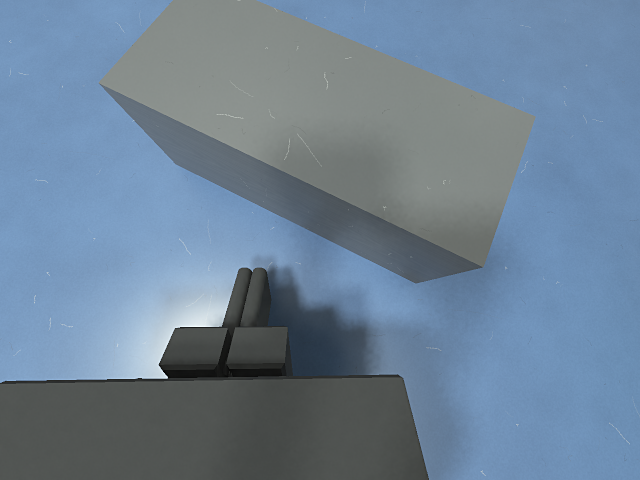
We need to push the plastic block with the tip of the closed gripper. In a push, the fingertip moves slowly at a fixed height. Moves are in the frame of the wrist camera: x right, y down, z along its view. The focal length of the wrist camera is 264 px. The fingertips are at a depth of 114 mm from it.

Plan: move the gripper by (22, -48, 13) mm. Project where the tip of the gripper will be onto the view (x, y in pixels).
(307, 180)

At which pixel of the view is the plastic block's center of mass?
(317, 145)

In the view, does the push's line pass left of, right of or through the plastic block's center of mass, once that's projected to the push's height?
Through it

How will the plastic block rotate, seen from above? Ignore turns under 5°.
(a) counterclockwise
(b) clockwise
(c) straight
c
